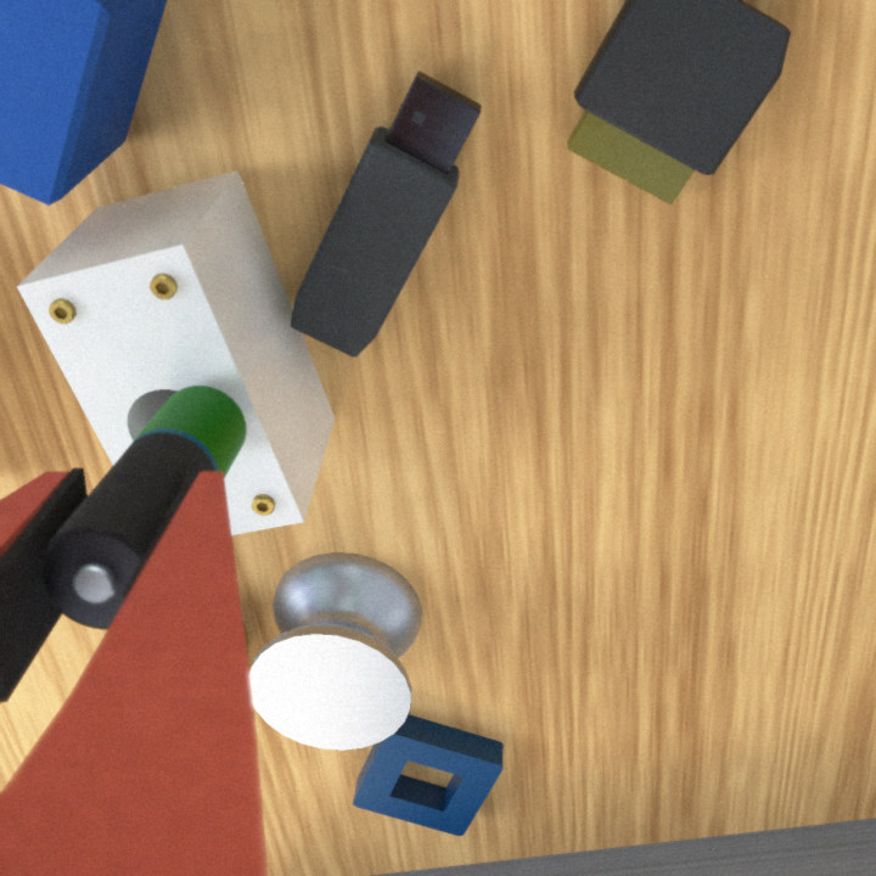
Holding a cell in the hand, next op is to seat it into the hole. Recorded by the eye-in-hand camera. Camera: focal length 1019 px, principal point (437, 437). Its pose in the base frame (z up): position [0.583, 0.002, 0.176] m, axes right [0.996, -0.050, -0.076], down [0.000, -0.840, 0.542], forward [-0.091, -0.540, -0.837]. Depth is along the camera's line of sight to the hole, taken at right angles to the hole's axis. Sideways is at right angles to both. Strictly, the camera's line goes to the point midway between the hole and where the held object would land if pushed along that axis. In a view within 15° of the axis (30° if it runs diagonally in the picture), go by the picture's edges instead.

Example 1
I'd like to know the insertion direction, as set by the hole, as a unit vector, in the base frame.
[0.00, 0.00, -1.00]
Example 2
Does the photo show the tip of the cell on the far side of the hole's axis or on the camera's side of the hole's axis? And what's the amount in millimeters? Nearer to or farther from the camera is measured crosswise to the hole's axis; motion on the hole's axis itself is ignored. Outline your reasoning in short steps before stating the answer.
Tip at (204, 425), hole at (173, 429)
Gap along the axis ≈ 2.7 mm
Pushed straight in, it lands at (208, 416)
Its miss has a component of 27.2 px towards the camera
Scale that way ≈ 4.8 px/mm
Offset = 27.2 / 4.8 = 5.7 mm
So: camera's side, 5.7 mm
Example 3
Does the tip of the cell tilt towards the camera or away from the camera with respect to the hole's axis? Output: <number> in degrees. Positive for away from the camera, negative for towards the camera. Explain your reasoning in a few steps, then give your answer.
Tip at (204, 425)
50 mm back along its center line: (96, 580)
If it were straight, that would be at (95, 640)
The difference has a component of 49.8 px towards the camera
At about 5.78 px/mm, that's 49.8 / 5.78 = 8.6 mm
Its back end leans asin(8.6 / 50) = 10° that way, so its tip points away from the camera
So: 10
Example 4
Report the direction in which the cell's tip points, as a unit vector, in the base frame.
[-0.04, -0.18, -0.98]
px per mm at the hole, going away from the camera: 4.7
